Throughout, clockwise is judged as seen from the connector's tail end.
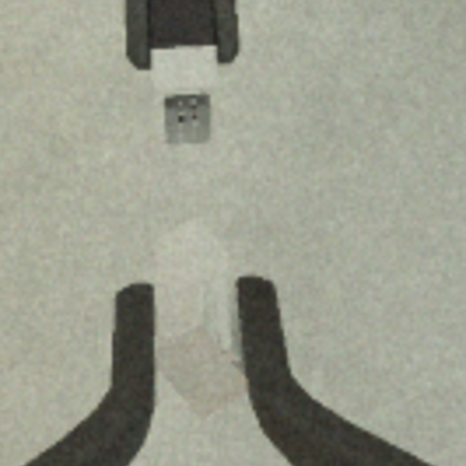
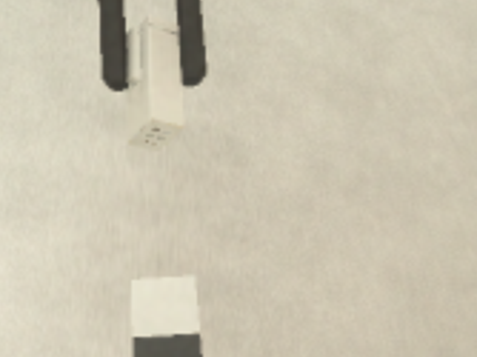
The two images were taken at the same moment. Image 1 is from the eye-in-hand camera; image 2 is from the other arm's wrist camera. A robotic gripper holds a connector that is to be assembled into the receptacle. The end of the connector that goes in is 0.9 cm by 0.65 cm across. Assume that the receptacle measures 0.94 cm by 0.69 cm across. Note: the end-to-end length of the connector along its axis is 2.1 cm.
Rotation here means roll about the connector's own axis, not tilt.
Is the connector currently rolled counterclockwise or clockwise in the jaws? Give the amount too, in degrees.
Counterclockwise, 31 deg
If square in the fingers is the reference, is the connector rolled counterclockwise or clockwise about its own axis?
Counterclockwise
